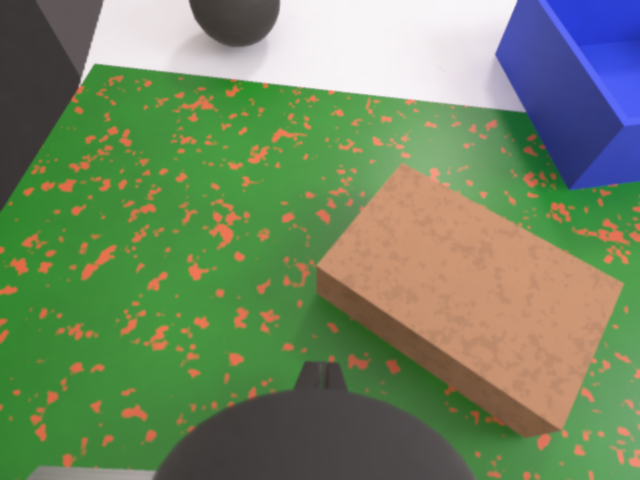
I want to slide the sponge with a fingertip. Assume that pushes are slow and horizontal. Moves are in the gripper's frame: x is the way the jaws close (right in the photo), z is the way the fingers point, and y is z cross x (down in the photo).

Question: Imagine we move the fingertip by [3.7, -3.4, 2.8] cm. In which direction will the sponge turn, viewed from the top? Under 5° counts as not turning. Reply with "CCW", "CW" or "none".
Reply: CW

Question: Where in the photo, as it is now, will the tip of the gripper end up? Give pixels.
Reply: [409, 270]
